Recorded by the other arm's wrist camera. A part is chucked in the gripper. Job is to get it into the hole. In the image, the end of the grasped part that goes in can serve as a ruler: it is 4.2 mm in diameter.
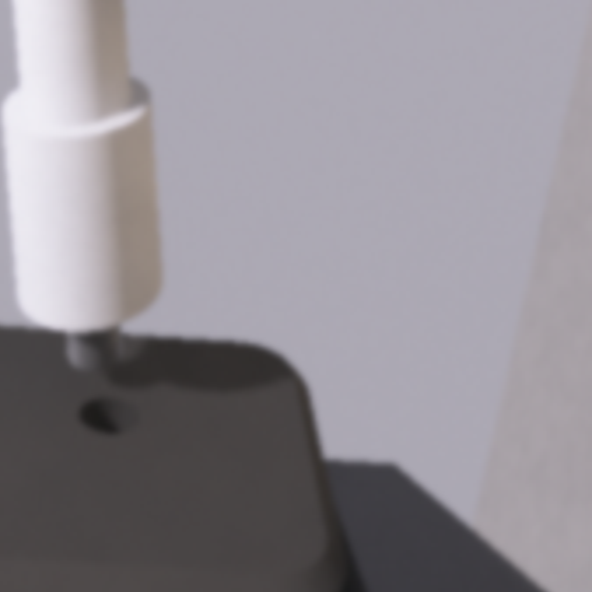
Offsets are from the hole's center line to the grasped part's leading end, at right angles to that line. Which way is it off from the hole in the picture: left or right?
Left
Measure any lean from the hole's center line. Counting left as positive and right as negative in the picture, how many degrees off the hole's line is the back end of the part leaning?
9°
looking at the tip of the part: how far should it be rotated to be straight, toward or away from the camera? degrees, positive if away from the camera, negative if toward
-6°
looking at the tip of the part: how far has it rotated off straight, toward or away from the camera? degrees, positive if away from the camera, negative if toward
+6°
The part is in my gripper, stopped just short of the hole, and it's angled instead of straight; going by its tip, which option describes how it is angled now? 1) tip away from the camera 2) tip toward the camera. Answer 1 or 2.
1
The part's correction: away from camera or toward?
Toward the camera.
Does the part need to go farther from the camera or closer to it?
Closer to the camera, by 3.9 mm.
